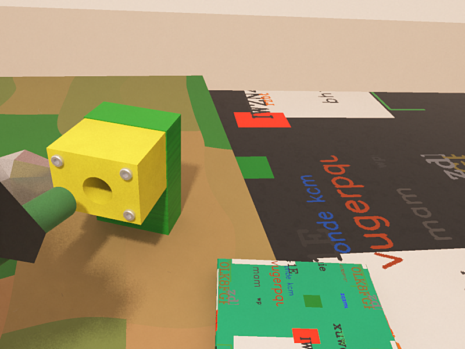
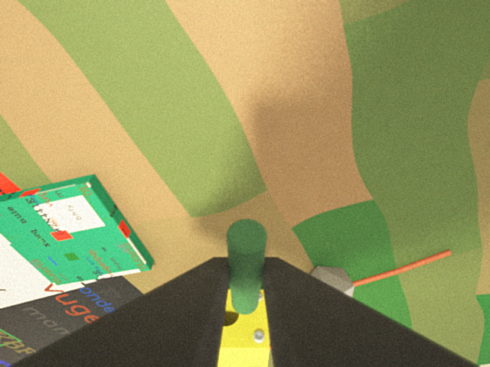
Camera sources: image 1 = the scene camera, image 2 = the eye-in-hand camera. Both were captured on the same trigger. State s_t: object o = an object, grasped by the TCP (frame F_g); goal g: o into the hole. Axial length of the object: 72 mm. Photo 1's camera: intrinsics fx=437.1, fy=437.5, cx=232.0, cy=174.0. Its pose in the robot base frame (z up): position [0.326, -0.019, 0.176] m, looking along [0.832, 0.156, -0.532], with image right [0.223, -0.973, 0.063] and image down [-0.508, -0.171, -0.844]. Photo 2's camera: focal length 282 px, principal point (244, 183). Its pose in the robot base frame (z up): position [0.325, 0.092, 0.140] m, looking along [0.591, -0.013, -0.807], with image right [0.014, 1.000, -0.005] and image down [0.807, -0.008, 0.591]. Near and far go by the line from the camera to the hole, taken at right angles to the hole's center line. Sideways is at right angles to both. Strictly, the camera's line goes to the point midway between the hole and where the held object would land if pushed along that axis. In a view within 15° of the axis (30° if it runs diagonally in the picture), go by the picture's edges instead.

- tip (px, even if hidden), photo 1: (63, 201)

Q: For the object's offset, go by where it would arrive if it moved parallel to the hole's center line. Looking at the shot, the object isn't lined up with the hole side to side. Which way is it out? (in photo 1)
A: Left
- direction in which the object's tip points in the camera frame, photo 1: [0.23, -0.31, 0.92]

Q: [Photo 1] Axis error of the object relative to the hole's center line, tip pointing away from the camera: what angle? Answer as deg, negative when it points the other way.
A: 9
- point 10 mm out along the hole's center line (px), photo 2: (225, 303)
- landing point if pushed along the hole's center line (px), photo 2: (244, 312)
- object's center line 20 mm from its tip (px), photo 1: (36, 218)
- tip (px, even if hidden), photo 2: (244, 301)
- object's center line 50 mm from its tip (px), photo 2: (246, 260)
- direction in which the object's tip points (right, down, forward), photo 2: [-0.01, 0.66, 0.75]
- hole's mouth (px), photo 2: (226, 313)
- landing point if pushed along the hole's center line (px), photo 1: (76, 187)
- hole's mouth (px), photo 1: (97, 190)

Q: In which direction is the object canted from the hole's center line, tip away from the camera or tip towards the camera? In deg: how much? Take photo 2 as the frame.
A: away, 12°

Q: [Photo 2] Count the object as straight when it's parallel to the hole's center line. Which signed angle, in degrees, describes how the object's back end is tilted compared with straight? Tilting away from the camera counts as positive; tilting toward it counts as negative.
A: -12°
